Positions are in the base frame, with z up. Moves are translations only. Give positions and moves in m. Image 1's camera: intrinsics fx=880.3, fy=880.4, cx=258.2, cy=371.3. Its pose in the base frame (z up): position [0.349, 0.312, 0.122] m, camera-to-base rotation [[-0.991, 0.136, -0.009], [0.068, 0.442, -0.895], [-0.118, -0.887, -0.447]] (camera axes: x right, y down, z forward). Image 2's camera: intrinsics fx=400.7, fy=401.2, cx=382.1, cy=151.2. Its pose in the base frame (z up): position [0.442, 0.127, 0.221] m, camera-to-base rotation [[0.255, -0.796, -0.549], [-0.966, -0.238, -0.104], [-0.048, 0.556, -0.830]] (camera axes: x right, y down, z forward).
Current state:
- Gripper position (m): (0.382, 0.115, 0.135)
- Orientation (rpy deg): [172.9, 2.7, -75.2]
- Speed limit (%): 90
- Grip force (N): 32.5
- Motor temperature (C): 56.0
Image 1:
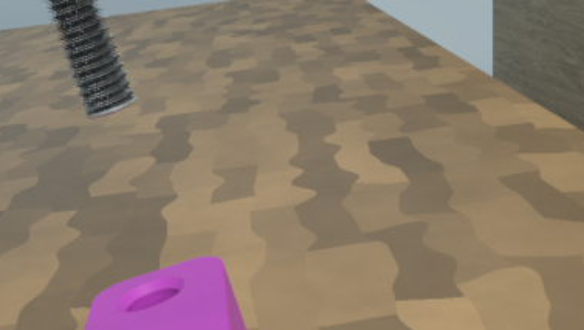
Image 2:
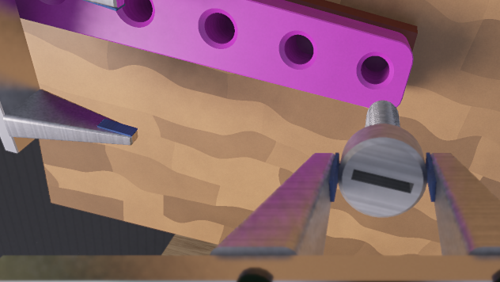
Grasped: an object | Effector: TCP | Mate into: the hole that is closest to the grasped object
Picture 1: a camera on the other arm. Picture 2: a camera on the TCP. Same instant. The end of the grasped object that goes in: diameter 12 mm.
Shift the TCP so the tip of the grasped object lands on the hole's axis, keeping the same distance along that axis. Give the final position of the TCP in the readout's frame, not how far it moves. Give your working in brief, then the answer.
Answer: Now at (0.382, 0.115, 0.135)
Move by (0.006, 0.005, -0.001)
x: 0.382 + 0.006 = 0.388
y: 0.115 + 0.005 = 0.120
z: 0.135 - 0.001 = 0.134
So: (0.388, 0.120, 0.134)
